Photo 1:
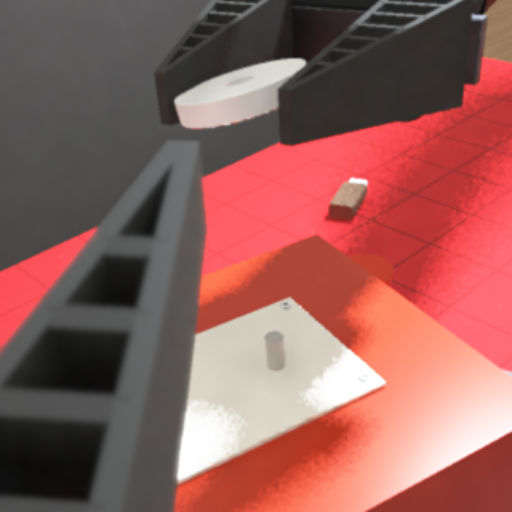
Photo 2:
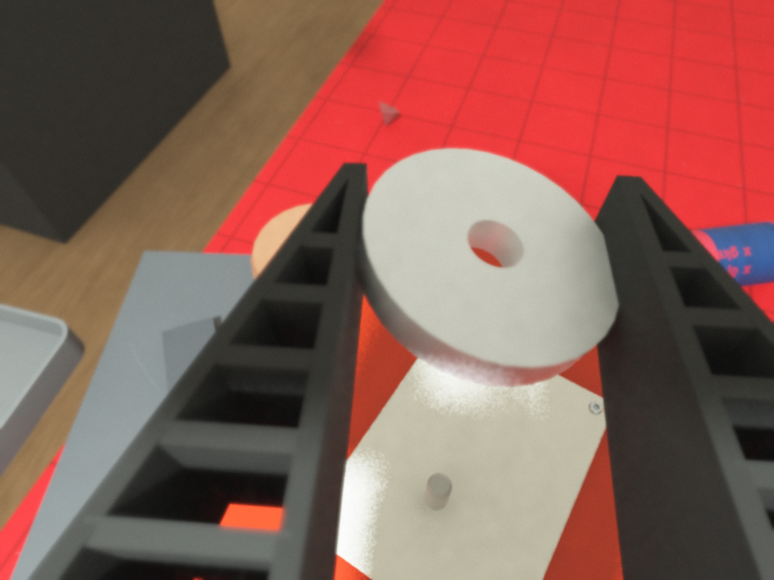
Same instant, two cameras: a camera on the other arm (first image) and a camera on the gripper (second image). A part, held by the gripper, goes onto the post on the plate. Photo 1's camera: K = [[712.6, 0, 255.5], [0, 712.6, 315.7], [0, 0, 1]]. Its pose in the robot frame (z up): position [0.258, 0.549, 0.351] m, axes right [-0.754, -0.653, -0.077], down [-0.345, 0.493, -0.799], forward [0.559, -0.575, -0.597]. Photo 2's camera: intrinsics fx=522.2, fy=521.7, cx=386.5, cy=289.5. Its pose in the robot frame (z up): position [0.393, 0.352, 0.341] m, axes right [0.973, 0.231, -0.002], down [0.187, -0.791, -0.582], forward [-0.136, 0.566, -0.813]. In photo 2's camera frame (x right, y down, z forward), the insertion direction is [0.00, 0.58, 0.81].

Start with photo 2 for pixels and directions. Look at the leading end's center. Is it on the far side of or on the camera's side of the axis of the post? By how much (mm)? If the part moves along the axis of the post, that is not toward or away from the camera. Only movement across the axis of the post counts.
7 mm to the far side
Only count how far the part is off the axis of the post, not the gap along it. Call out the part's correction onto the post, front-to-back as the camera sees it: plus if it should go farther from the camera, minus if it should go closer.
-7 mm
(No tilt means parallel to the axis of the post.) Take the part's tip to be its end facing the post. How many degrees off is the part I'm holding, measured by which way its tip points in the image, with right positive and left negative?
-14°
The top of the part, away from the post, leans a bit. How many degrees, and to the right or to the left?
14° to the right
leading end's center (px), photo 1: [245, 104]
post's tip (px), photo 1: [274, 335]
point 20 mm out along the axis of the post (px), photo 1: [270, 291]
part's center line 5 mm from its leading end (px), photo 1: [241, 86]
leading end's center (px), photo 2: [478, 269]
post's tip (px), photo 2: [439, 484]
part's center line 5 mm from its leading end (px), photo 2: [491, 250]
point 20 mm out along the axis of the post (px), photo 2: [446, 463]
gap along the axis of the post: 91 mm
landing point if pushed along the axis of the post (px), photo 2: [435, 458]
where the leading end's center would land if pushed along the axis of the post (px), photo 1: [267, 347]
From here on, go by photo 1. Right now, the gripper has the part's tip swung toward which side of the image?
Right
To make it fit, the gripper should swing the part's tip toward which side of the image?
Left
